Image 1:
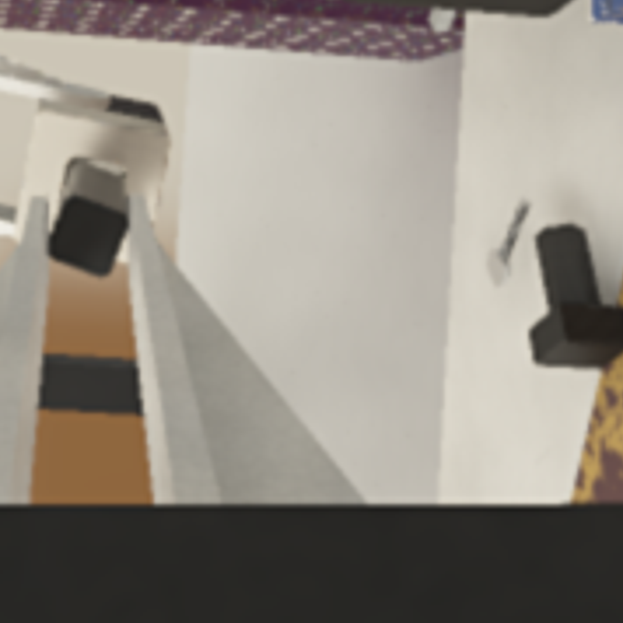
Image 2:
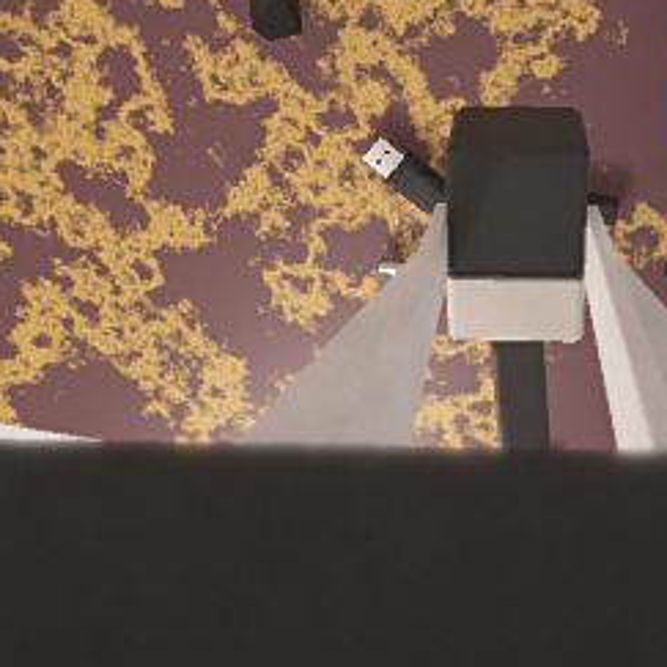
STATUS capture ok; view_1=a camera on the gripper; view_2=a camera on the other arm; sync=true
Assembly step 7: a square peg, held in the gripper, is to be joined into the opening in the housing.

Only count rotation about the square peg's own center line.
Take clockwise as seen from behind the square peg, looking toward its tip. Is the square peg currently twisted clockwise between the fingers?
yes
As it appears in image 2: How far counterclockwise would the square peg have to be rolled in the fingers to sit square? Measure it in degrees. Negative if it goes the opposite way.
-22
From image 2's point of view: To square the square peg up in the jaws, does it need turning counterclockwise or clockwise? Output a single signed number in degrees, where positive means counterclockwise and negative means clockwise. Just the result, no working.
-22
